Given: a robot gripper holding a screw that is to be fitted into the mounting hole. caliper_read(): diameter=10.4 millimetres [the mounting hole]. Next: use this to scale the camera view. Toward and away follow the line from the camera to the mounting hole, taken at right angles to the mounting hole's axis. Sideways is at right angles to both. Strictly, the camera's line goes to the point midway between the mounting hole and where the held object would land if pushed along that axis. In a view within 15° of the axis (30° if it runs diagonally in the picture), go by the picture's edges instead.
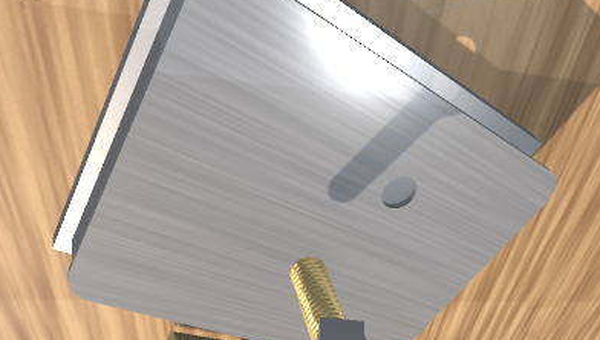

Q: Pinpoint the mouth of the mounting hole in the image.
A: (399, 192)
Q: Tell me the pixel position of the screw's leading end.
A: (307, 269)
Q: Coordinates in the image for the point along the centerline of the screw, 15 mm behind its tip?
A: (321, 309)
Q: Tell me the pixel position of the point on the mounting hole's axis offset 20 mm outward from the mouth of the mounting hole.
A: (425, 237)
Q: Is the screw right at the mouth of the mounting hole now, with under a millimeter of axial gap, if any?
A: no
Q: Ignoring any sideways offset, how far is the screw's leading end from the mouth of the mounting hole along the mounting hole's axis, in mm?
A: 14.4 mm
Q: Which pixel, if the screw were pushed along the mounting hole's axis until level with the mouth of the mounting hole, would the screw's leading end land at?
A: (295, 236)
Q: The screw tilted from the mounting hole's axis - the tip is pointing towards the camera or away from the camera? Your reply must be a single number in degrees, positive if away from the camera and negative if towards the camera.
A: 0
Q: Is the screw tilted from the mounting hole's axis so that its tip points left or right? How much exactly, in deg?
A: 0 degrees
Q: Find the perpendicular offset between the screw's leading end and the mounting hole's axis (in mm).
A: 31.6 mm
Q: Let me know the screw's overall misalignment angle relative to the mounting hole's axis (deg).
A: 0 degrees
